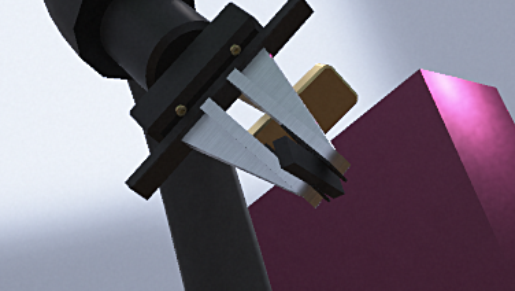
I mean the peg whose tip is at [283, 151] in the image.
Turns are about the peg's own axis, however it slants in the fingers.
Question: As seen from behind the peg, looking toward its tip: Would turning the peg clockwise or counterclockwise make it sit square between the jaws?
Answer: clockwise

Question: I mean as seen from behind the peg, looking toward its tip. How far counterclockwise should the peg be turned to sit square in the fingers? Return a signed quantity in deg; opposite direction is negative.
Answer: -29

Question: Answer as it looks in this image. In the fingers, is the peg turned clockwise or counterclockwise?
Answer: clockwise
